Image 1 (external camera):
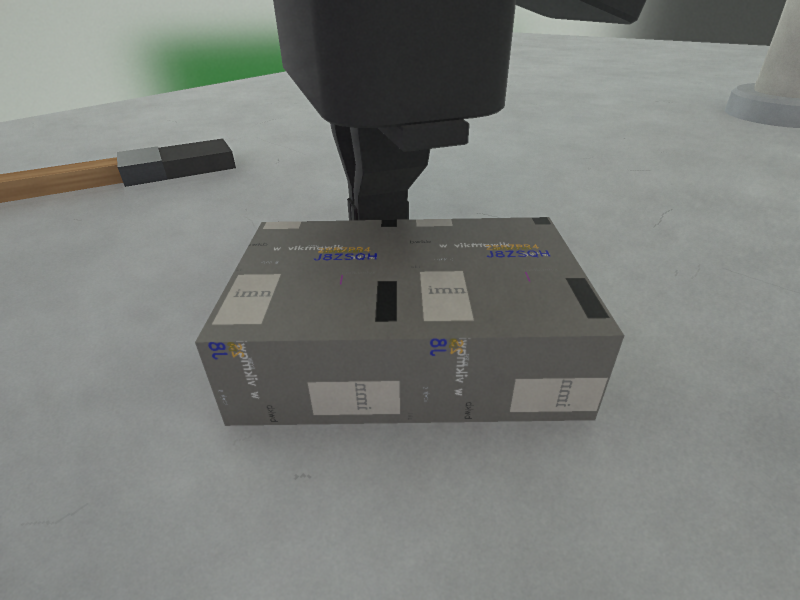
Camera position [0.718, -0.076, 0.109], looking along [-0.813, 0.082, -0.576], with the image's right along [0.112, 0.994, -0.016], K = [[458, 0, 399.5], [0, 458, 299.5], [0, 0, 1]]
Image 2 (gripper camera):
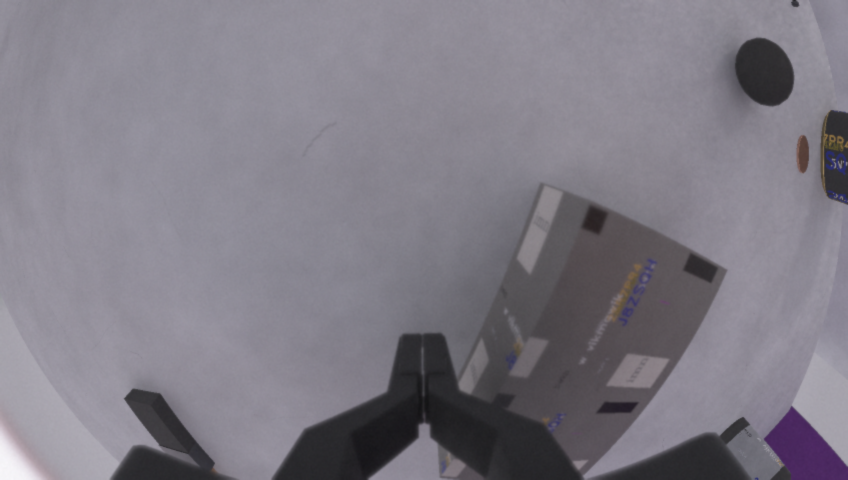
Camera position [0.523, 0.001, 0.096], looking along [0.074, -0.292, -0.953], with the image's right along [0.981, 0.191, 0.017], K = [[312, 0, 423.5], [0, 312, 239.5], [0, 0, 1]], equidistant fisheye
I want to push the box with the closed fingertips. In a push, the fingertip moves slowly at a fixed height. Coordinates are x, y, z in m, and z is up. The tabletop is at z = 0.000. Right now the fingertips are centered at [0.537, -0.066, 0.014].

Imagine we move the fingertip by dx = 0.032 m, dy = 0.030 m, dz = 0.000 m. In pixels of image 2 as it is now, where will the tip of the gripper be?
[540, 295]

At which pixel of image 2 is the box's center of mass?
[575, 365]

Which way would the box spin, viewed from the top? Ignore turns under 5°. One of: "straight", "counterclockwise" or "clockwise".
clockwise

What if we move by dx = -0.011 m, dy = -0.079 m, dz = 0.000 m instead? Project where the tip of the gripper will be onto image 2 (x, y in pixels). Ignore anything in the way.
[369, 470]

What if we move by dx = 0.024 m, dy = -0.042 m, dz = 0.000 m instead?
[459, 438]
